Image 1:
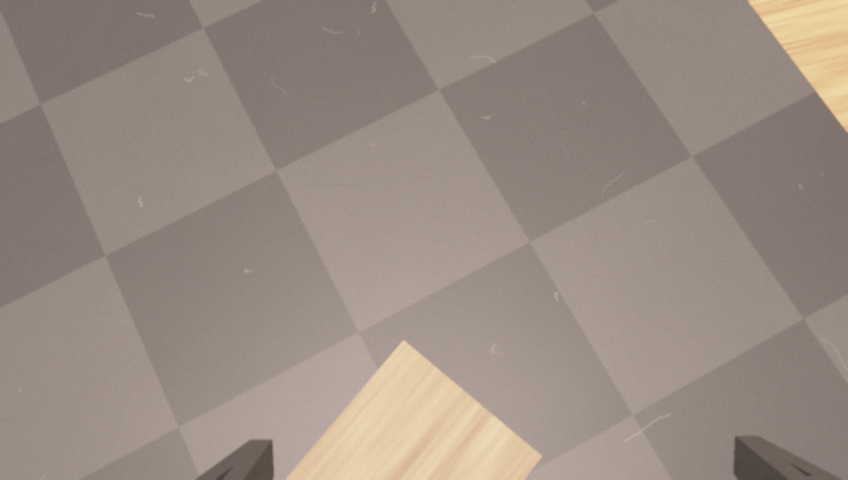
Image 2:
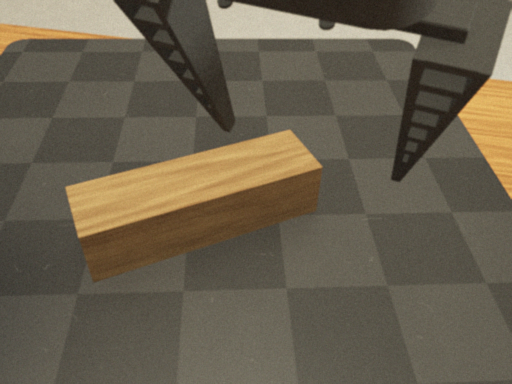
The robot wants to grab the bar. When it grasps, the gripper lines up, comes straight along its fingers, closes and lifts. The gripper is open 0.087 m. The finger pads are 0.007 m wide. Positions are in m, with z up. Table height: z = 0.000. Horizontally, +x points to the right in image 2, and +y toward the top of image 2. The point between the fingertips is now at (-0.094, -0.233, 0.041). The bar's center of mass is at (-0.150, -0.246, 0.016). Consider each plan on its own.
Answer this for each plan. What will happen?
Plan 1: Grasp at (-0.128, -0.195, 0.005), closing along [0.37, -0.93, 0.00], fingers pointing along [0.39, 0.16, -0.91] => A finger hits the bar on the way in.
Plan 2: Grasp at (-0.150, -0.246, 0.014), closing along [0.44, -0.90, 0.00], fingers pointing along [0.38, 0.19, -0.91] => It's held firmly, and lifts cleanly.
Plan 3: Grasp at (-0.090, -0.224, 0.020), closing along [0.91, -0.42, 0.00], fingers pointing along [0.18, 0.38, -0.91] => It slips out as the fingers close.
